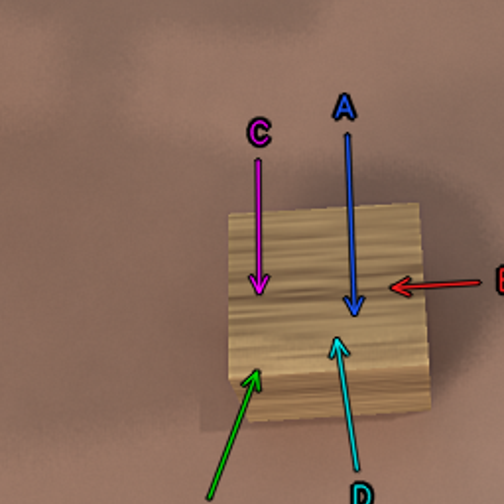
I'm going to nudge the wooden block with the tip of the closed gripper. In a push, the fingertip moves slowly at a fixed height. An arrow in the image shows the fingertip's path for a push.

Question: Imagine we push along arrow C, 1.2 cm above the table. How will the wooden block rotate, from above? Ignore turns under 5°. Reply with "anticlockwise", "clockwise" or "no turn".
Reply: anticlockwise
